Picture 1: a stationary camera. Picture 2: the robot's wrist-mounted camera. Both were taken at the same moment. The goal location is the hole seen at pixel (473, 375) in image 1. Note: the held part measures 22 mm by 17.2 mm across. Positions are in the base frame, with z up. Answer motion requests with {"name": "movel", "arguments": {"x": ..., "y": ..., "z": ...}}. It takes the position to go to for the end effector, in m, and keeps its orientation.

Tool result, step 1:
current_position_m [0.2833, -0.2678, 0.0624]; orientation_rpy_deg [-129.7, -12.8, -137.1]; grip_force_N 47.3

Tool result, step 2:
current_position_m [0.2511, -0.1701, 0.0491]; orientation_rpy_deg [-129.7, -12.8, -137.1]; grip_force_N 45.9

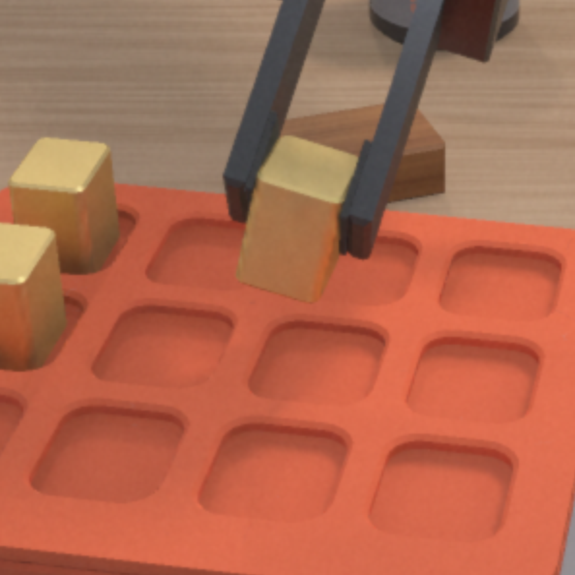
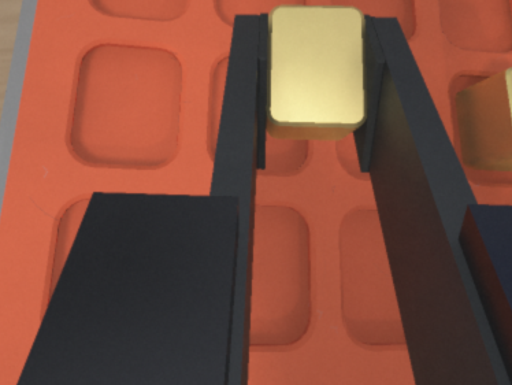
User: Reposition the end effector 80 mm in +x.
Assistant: {"name": "movel", "arguments": {"x": 0.3311, "y": -0.1701, "z": 0.0491}}
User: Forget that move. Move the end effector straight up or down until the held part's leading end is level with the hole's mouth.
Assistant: {"name": "movel", "arguments": {"x": 0.2511, "y": -0.1701, "z": 0.0282}}
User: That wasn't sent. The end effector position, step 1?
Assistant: [0.2833, -0.2678, 0.0624]
